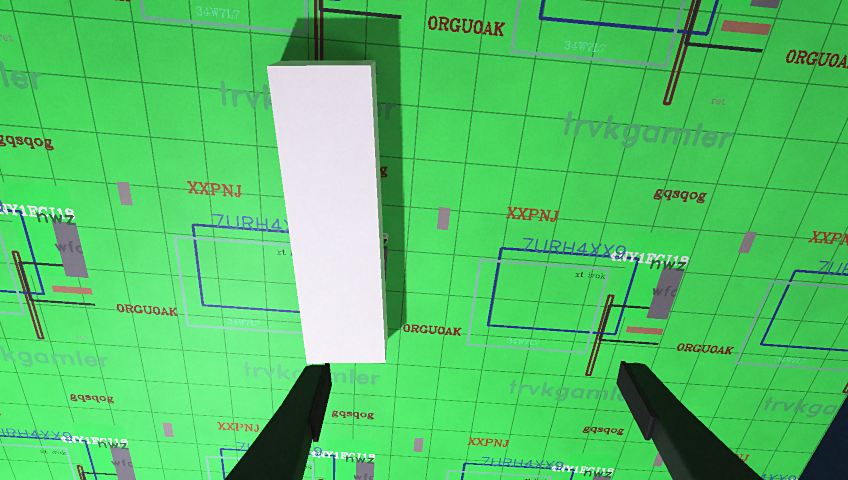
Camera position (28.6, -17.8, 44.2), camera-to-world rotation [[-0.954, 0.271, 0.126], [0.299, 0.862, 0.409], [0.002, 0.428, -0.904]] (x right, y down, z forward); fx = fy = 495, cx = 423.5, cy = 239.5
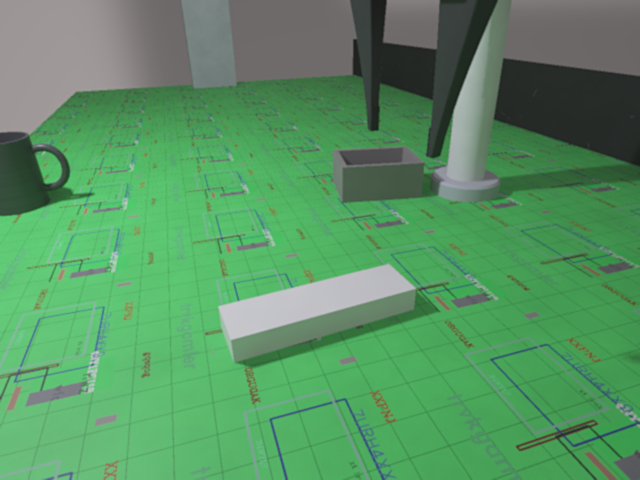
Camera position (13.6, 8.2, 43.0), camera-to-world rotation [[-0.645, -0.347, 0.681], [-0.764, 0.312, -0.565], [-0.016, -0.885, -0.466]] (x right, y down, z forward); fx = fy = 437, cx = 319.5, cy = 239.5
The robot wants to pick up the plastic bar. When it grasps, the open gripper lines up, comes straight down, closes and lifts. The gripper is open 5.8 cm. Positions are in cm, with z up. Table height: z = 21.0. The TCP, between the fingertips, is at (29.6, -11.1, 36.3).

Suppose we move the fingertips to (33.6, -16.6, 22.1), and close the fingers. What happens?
It's held firmly, and lifts cleanly.

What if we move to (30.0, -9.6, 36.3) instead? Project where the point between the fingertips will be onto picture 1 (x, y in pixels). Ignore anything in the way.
(472, 431)

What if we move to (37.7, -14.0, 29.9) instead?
(183, 228)

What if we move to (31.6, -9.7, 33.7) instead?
(404, 367)
